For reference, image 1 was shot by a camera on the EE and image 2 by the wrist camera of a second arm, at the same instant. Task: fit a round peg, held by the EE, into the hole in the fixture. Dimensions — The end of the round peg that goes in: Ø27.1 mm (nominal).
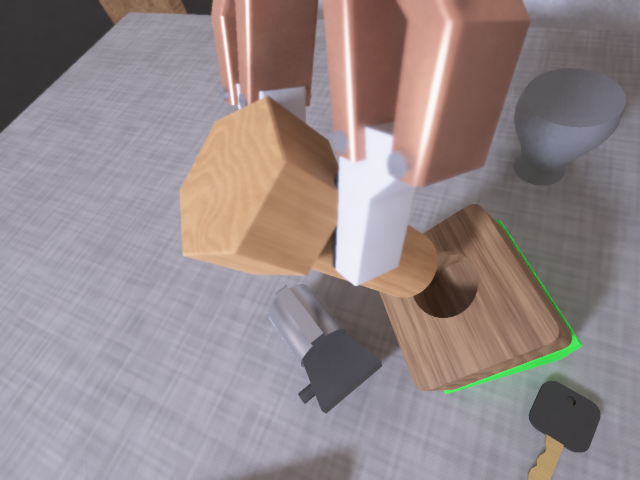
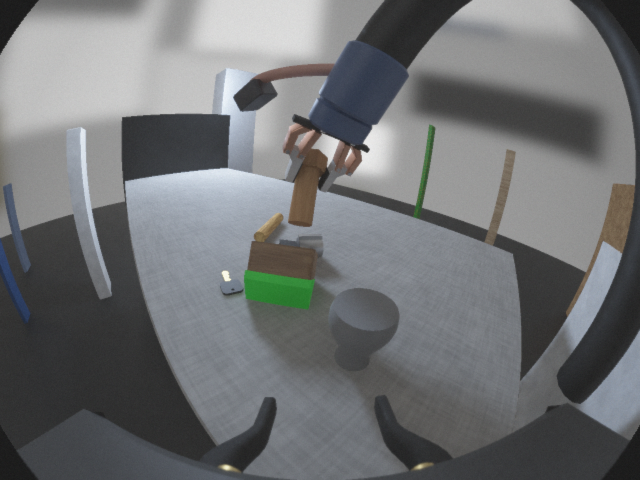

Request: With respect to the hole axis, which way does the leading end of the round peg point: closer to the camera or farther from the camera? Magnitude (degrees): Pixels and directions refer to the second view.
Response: 0°

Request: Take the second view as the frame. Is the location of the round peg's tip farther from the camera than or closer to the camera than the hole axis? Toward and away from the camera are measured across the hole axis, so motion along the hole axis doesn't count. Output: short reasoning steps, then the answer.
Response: The second view: leading end at (299, 223), hole at (292, 249)
The first view: leading end at (404, 263), hole at (442, 283)
Let g be the gap along the axis, d the offset away from the second view's camera, and s the offset to the right in the second view
s ≈ 3.9 mm
In the second view it looks 28.4 mm out along the axis: 1.0 g - 0.09 d = 28.4
In the first view it looks -0.8 mm across the axis (down is positive): 0.88 d - 0.48 s = -0.8
Solving: g = 28.5 mm, d = 1.2 mm
Final answer: farther

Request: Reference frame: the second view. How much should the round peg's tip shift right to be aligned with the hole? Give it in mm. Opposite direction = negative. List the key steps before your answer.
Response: Leading end at (299, 223), hole at (292, 249)
Gap along the axis ≈ 28.6 mm
Pushed straight in, it lands at (296, 249)
Its miss has a component of 3.6 px right
Scale that way ≈ 0.93 px/mm
Offset = 3.6 / 0.93 = 3.9 mm
Final answer: -3.9
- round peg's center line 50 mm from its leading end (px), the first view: (322, 224)
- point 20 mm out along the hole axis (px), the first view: (422, 273)
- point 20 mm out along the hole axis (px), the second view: (295, 230)
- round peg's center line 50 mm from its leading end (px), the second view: (306, 182)
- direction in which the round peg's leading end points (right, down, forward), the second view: [-0.13, 0.98, -0.15]
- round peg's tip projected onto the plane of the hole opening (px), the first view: (435, 278)
